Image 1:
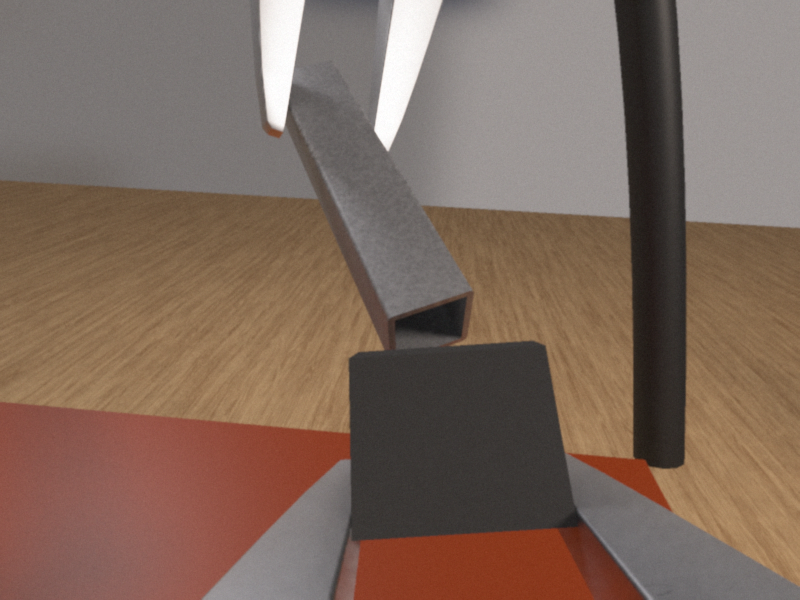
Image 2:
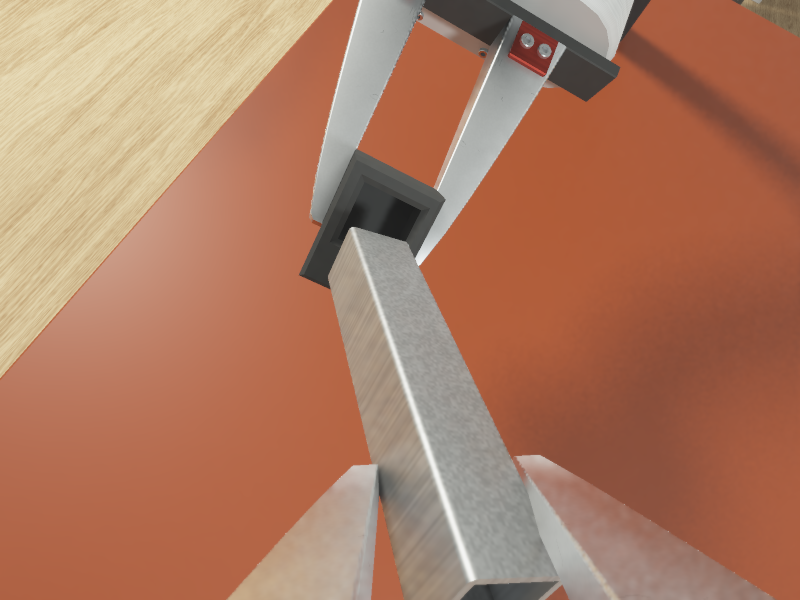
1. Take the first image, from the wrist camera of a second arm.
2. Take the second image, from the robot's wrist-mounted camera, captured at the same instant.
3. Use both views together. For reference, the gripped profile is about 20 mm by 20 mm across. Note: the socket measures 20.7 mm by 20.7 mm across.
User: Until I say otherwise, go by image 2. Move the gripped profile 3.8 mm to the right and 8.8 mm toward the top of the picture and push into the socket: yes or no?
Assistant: No. Tilt the gripped profile's tail end 11° to the left and 19° toward the top of the picture, pivoting on its tip. Turn it 4° clockwise, as seen from its tail end. Then make that move, and push it straight in.

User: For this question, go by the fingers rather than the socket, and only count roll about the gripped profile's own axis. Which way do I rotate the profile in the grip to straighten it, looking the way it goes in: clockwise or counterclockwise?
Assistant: counterclockwise

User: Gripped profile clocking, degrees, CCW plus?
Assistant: -29°

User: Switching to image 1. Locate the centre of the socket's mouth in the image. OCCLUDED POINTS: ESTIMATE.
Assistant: [439, 371]

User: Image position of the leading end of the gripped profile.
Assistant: [430, 329]

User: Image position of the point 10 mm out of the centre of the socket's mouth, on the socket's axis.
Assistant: [434, 324]

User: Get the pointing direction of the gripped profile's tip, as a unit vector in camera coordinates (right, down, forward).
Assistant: [0.37, 0.74, -0.56]

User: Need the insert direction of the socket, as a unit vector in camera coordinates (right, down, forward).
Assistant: [0.06, 0.91, -0.40]

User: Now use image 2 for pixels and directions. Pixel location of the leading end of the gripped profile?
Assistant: [368, 261]

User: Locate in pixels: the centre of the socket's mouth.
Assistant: [379, 225]

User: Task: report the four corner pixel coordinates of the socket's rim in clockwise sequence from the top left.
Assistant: [364, 182], [421, 211], [393, 266], [337, 239]

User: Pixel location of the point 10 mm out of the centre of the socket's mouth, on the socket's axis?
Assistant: [379, 231]

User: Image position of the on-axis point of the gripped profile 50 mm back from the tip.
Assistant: [408, 376]

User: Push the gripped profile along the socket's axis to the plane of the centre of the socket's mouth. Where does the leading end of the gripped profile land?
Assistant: [368, 252]

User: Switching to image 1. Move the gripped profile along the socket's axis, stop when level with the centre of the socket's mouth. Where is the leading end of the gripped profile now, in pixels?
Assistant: [435, 383]

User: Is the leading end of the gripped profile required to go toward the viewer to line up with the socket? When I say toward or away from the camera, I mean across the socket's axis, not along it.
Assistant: yes
